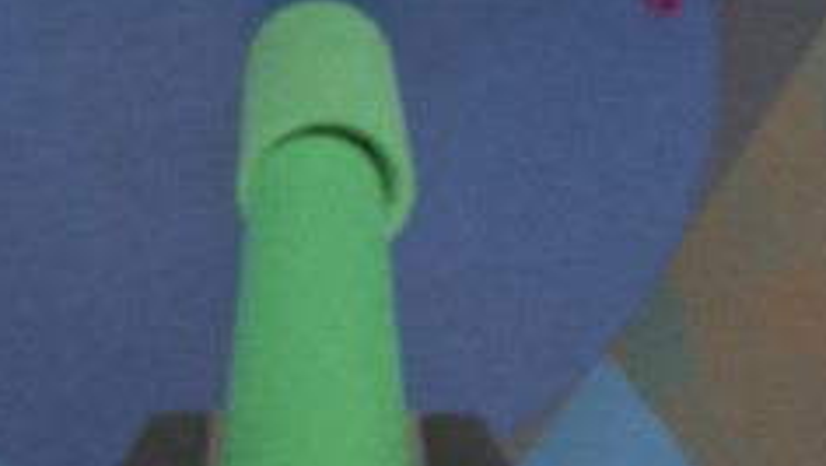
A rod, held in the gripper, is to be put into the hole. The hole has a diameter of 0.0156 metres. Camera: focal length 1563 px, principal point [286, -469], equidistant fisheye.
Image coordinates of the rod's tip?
[316, 195]

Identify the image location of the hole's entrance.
[325, 188]

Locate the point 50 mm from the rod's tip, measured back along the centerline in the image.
[315, 409]

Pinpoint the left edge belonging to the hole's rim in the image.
[260, 191]

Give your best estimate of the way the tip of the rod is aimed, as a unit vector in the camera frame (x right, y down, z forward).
[0.02, 0.02, 1.00]

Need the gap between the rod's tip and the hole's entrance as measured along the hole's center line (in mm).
2 mm

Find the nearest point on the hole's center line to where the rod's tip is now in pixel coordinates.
[326, 194]

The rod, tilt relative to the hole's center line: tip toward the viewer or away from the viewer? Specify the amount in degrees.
Away, 1°

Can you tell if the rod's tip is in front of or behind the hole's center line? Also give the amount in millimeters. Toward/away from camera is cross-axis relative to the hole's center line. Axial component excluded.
0 mm

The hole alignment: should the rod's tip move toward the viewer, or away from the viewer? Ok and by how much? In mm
0 mm

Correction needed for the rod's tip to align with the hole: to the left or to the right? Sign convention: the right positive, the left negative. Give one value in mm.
1

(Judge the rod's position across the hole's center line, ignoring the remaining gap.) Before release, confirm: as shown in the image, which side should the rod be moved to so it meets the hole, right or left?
Right

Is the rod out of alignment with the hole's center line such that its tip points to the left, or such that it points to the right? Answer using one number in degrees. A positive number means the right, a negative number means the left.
1
